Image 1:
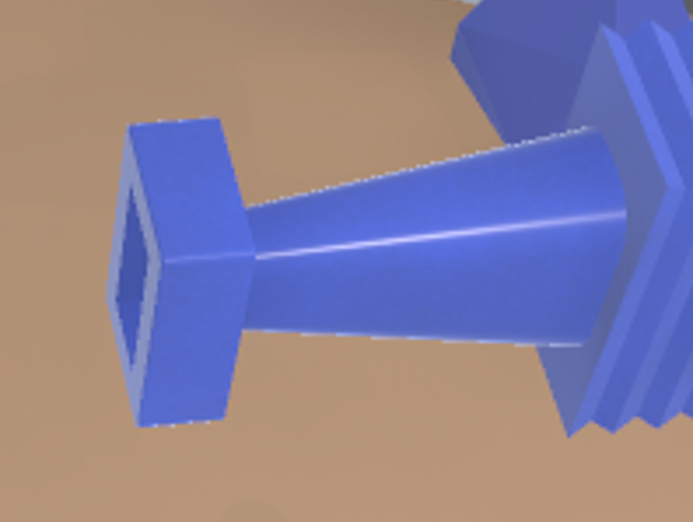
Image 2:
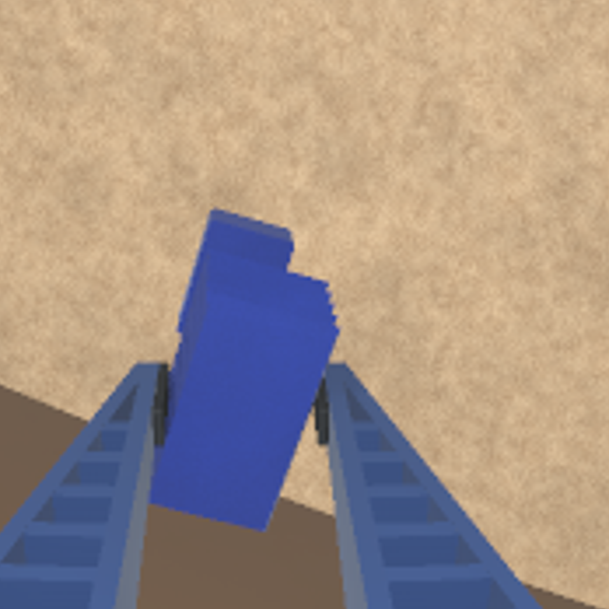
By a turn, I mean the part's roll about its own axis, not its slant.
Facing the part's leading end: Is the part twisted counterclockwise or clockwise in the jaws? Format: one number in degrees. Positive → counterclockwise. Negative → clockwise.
17
